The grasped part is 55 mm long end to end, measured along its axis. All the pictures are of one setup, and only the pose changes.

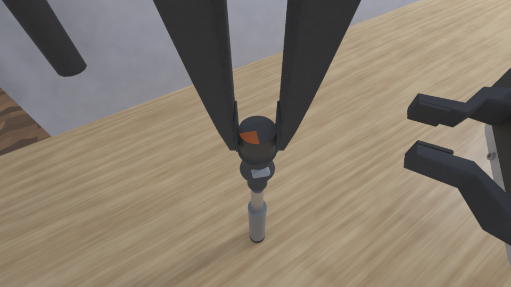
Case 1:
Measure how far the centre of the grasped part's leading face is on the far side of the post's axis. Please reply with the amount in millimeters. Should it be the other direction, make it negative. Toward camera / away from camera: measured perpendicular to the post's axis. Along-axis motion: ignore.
0
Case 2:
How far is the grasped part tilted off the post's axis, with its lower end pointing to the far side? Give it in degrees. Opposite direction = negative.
0
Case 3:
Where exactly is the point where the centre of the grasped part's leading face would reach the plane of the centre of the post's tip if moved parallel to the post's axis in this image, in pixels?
(257, 187)
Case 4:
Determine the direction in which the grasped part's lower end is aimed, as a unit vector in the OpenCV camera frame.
[0.00, 0.63, 0.78]

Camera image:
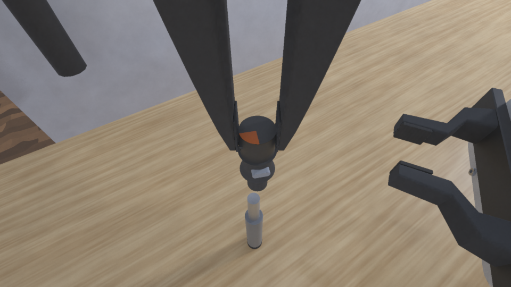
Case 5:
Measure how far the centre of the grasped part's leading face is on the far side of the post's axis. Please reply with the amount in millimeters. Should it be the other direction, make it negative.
2
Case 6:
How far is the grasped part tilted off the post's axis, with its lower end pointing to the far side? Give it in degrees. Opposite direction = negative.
0
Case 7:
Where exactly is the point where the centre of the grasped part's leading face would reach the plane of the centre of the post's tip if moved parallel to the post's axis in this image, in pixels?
(257, 195)
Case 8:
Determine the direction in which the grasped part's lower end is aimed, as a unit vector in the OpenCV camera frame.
[0.00, 0.63, 0.78]

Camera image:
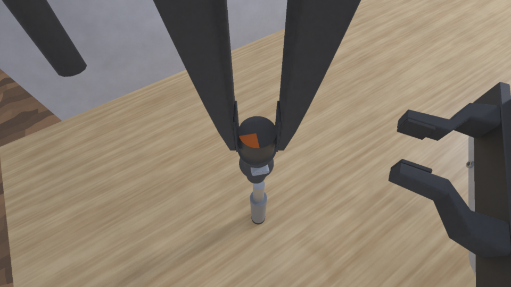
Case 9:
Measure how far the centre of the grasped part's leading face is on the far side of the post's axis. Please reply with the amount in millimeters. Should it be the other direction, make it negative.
-1
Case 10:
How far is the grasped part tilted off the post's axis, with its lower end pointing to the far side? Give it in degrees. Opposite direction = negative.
0
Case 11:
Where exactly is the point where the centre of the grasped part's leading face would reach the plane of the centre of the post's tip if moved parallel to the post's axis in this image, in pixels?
(256, 185)
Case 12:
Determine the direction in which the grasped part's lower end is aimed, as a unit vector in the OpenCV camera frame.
[-0.02, 0.52, 0.85]

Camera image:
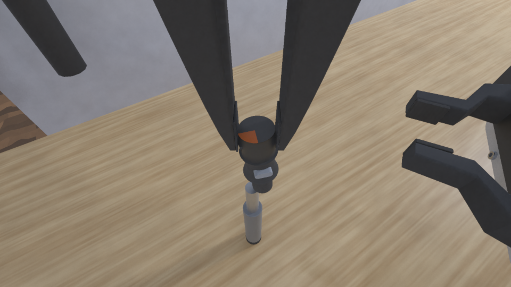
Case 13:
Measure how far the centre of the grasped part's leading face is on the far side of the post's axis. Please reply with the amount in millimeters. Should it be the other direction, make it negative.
1
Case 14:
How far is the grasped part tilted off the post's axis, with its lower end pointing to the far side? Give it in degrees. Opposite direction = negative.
-2
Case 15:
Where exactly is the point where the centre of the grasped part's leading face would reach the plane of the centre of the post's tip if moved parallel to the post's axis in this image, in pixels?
(262, 186)
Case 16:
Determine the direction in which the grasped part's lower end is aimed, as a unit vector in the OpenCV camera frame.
[0.08, 0.66, 0.75]

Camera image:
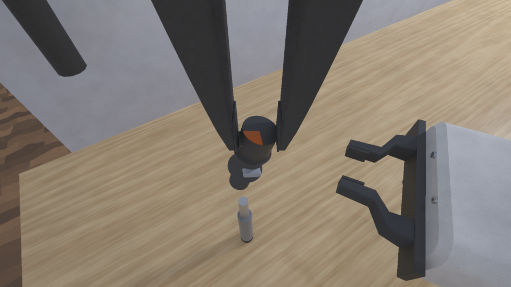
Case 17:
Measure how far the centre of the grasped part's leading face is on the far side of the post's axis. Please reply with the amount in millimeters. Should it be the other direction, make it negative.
-17
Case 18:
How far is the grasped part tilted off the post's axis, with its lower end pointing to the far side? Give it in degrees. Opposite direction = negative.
2
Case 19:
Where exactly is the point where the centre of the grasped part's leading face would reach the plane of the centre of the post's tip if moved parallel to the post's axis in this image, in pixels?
(243, 218)
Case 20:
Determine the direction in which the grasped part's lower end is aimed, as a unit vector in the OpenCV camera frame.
[-0.26, 0.61, 0.75]

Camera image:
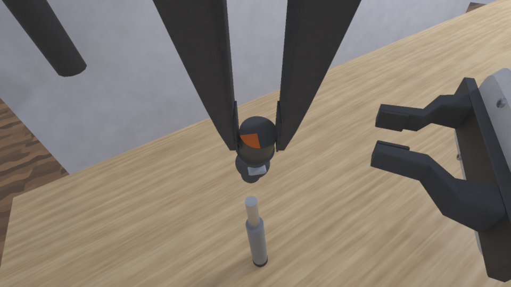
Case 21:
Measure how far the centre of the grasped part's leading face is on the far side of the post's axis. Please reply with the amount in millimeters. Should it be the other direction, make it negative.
3
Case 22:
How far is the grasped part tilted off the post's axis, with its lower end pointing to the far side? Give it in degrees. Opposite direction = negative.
19
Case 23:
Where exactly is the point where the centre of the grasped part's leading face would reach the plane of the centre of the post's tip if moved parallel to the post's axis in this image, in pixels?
(253, 196)
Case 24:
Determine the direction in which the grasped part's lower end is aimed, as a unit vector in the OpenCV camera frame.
[-0.09, 0.51, 0.85]
